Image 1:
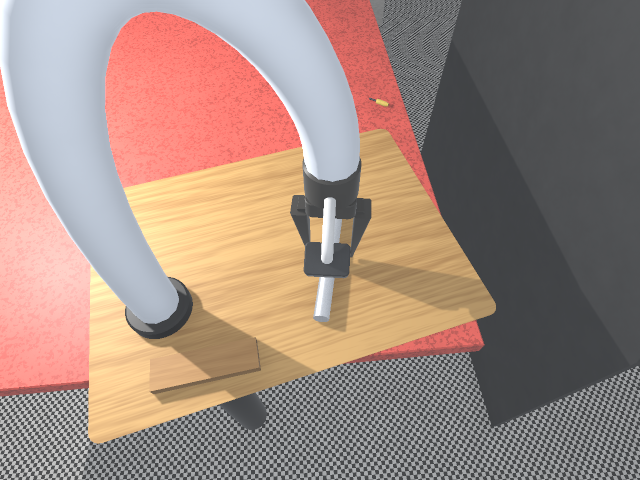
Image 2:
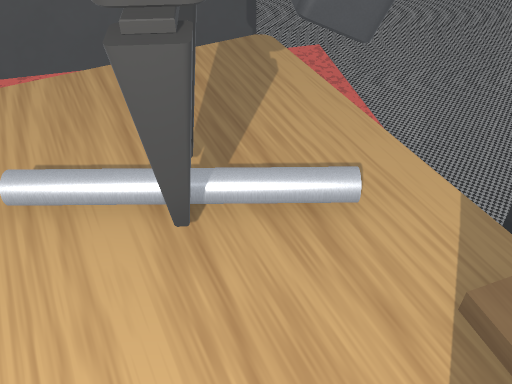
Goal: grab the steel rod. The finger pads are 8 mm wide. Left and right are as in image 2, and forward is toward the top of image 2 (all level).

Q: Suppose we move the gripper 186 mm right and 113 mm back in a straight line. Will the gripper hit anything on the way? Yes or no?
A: Yes
